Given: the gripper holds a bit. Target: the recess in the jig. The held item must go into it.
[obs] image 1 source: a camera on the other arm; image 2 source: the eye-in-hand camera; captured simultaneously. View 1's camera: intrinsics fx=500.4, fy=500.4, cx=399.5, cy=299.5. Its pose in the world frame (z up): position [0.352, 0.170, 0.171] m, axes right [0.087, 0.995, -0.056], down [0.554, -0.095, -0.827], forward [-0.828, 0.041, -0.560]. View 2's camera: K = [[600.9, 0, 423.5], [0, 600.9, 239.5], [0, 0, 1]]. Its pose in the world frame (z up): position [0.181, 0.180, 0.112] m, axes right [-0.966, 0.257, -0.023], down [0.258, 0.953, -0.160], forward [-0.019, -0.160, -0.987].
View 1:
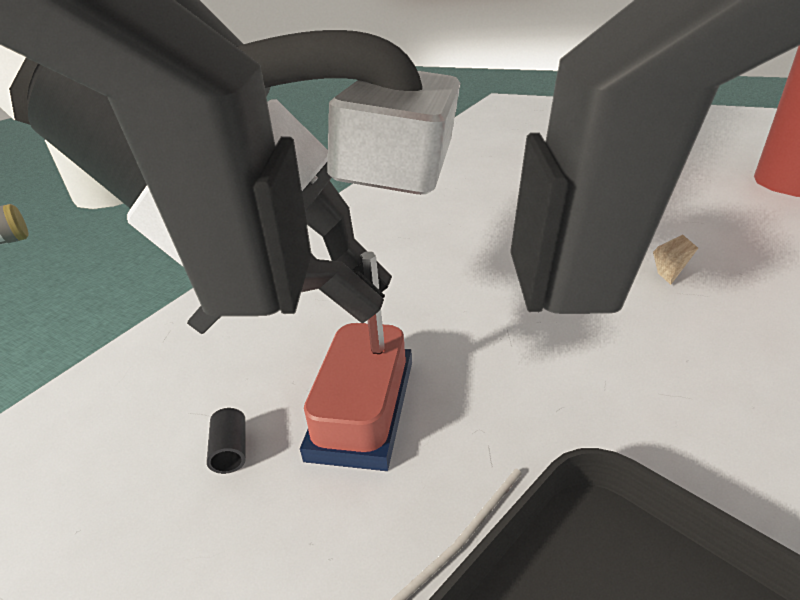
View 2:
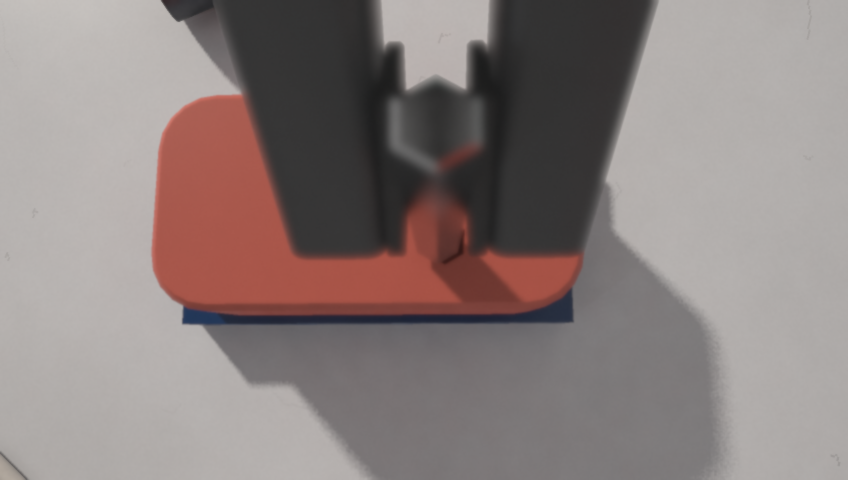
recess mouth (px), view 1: x=378, y=350
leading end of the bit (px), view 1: x=377, y=349
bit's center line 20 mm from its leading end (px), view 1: x=374, y=313
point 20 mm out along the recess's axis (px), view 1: x=374, y=314
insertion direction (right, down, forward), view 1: [0.06, 0.83, 0.56]
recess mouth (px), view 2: x=444, y=241
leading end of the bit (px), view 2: x=437, y=241
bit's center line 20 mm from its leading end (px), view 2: x=436, y=213
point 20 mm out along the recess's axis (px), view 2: x=446, y=213
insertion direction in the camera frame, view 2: [0.02, 0.16, 0.99]
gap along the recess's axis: 1.3 mm
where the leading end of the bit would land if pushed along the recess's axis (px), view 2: x=437, y=243
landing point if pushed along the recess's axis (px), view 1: x=378, y=351
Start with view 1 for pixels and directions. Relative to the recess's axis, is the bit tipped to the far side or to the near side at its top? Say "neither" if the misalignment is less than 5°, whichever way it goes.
neither
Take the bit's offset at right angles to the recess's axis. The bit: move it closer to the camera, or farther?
Farther
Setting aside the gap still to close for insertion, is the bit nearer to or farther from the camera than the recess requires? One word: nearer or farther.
nearer
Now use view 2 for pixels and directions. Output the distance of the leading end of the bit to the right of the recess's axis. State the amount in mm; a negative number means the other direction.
-1.1
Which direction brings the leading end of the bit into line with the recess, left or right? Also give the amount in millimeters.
1.1 mm right
